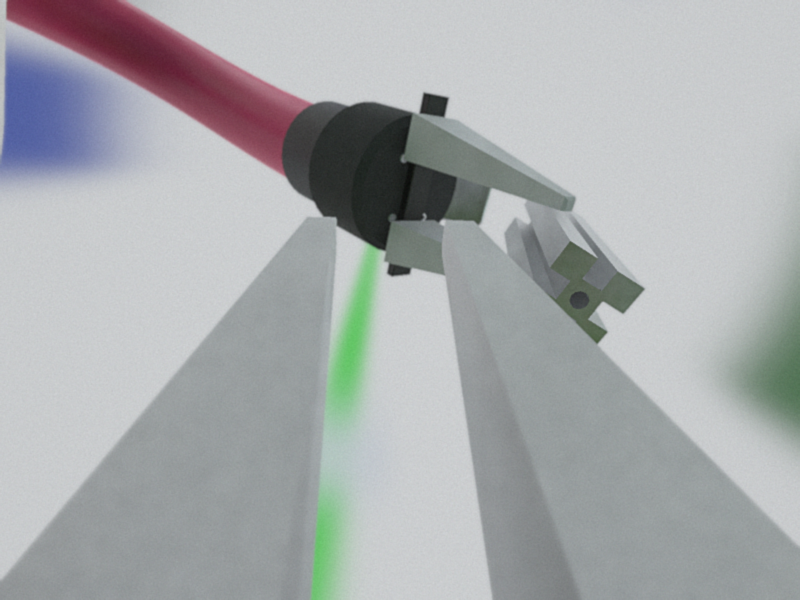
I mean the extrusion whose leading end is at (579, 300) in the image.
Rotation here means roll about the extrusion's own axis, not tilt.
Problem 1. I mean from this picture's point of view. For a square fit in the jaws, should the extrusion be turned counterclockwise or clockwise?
Counterclockwise
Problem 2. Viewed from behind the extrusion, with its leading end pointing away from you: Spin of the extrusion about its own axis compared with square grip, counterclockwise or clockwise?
Counterclockwise
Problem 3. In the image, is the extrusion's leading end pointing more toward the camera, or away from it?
Toward
